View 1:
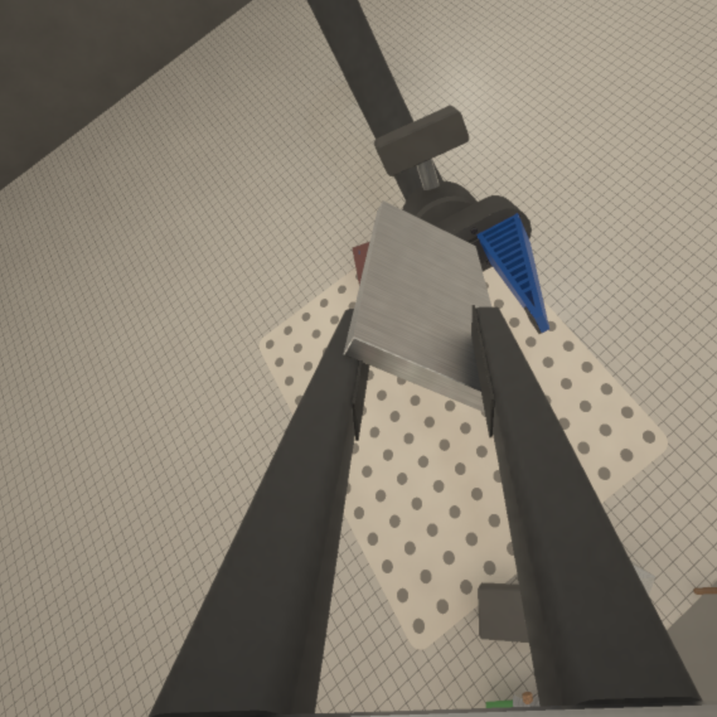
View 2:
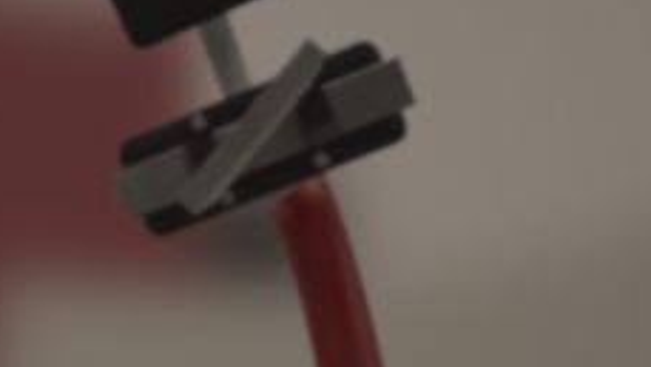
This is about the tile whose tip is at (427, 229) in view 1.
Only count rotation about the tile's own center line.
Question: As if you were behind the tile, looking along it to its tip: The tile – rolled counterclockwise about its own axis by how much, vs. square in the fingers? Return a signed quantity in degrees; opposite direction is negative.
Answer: -29
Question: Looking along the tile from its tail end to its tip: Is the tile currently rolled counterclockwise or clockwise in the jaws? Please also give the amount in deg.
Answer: clockwise, 29 degrees
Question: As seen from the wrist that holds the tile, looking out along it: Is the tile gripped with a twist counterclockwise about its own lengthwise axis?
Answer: no
